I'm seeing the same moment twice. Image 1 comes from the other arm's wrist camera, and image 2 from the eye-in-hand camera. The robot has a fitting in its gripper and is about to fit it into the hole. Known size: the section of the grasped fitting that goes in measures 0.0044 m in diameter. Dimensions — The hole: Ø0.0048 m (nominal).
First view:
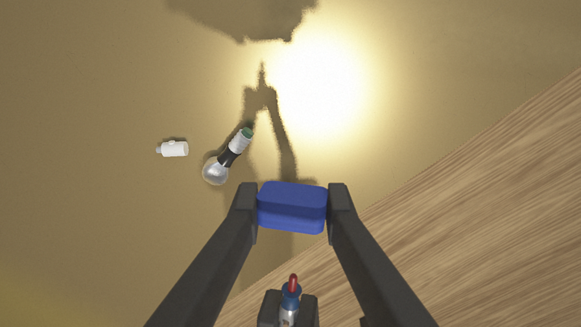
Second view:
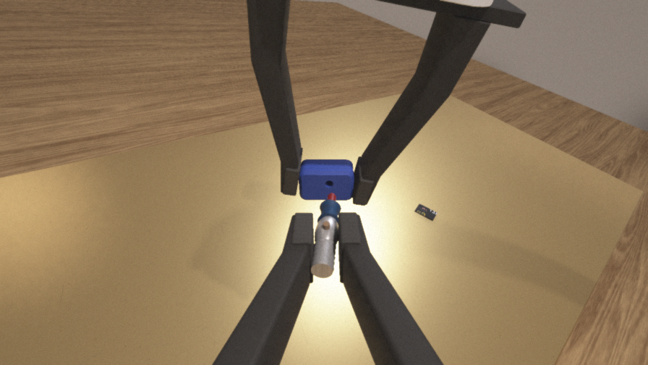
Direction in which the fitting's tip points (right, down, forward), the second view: [0.10, -0.58, 0.81]
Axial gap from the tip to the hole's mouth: 2.45 cm
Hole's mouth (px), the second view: [329, 184]
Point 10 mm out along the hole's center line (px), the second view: [328, 193]
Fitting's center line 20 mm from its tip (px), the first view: [290, 301]
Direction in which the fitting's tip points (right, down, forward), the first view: [0.09, -0.88, -0.48]

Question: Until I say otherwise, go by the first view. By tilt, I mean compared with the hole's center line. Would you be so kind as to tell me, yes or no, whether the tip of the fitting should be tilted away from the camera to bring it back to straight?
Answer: Yes

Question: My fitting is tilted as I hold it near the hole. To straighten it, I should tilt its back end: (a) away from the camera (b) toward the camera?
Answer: b

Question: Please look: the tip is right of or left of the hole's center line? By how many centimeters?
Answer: 0.06 cm right
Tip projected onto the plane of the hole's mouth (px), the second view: [332, 171]
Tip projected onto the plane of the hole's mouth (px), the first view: [295, 235]
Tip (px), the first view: [293, 275]

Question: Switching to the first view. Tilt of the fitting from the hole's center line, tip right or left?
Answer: Right

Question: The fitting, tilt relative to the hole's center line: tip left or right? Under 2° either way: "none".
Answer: Right
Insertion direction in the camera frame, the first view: [0.03, -0.91, -0.40]
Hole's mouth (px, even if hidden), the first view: [294, 224]
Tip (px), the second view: [332, 195]
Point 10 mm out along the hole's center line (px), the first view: [293, 240]

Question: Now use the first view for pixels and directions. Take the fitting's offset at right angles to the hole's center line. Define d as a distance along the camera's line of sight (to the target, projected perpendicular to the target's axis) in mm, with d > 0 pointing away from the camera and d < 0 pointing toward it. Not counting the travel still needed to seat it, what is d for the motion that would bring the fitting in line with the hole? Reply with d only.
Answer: 8.8

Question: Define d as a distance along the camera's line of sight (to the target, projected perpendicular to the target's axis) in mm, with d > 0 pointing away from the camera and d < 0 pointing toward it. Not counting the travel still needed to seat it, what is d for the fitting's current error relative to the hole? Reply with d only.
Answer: -8.8

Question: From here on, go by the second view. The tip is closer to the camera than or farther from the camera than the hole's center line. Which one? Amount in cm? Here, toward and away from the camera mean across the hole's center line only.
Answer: 0.87 cm closer

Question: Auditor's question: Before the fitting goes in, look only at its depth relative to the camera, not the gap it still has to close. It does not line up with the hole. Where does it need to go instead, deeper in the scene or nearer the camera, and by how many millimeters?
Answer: Deeper in the scene, 8.7 mm
